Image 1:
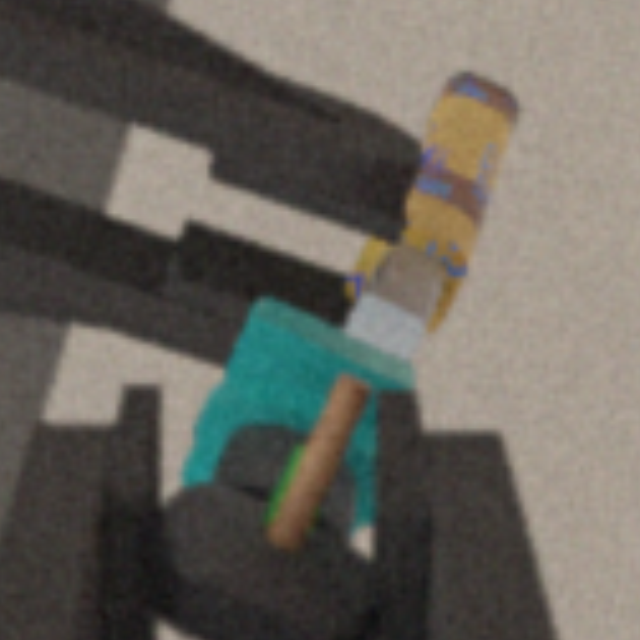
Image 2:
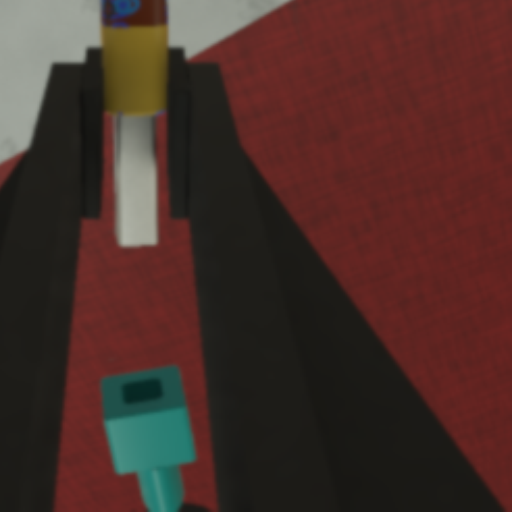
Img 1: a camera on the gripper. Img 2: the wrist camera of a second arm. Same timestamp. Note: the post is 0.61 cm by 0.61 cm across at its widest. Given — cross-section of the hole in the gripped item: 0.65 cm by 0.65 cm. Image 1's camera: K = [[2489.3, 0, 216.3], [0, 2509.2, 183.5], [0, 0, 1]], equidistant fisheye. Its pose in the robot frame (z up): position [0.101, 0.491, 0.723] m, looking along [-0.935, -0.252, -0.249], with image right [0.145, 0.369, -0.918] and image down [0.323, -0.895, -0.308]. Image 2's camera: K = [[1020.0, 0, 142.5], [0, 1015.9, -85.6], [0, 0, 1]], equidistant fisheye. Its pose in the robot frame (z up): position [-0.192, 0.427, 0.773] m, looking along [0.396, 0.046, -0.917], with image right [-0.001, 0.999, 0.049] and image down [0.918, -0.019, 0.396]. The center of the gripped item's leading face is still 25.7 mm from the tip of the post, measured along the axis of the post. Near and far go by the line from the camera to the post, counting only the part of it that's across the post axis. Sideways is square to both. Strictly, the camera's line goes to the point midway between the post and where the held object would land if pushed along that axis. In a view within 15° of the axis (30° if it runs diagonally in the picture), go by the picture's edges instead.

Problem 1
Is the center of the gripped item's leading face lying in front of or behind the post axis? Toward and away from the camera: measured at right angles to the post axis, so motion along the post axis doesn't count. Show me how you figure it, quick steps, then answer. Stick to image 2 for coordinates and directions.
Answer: Image 2: leading end at (141, 390), post at (136, 237)
Image 1: leading end at (304, 410), post at (381, 338)
Let g be the gap along the axis, d the offset away from image 2's camera, and s the offset to the right in image 2
s ≈ 0.4 mm
In image 2 it looks 25.1 mm out along the axis: 0.93 g - 0.37 d = 25.1
In image 1 it looks -3.2 mm across the axis (right is positive): 1.0 d - 0.02 s = -3.2
Solving: g = 25.7 mm, d = -3.2 mm
Answer: In front

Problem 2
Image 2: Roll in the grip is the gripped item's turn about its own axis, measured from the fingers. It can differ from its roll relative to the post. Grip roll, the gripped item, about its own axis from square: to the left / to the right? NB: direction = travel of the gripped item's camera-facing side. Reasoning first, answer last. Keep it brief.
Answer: Across its leading end, its midline runs from (101, 397) to (182, 383)
Square in the fingers, that would run from (104, 388) to (180, 392)
So it's rolled about 23° to the right
Answer: Right

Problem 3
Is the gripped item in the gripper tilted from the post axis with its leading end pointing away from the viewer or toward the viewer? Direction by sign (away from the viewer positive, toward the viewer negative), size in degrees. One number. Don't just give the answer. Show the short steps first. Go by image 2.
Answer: Leading end at (141, 390)
20 mm back along its center line: (161, 484)
If it were straight, that would be at (143, 489)
The difference has a component of 3.4 px away from the viewer
At about 3.34 px/mm, that's 3.4 / 3.34 = 1.0 mm
Its back end leans asin(1.0 / 20) = 3° that way, so its leading end points toward the viewer
Answer: -3

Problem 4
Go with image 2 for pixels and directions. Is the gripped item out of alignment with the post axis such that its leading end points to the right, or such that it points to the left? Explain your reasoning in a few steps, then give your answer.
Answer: Leading end at (141, 390)
20 mm back along its center line: (161, 484)
If it were straight, that would be at (143, 489)
The difference has a component of 18.2 px to the right
At about 6.04 px/mm, that's 18.2 / 6.04 = 3.0 mm
Its back end leans asin(3.0 / 20) = 9° that way, so its leading end points to the left
Answer: Left

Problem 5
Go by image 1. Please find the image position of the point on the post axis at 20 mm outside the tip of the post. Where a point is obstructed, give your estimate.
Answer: (351, 408)

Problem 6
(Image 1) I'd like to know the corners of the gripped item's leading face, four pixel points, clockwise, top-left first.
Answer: (260, 293), (421, 367), (347, 525), (188, 452)

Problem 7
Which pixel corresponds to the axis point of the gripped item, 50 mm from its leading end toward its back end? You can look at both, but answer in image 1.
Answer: (266, 570)

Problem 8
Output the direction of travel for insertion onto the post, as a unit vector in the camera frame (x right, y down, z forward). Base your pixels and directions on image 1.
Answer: [0.18, -0.20, 0.96]

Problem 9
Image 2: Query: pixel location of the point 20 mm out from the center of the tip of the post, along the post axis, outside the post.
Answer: (138, 351)

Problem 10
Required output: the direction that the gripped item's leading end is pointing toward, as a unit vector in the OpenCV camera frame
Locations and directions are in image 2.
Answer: [-0.16, -0.98, -0.11]

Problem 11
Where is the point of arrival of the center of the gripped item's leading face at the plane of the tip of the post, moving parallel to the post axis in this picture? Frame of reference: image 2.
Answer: (139, 245)

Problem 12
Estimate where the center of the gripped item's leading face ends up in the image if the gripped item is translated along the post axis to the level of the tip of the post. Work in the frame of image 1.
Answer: (348, 320)
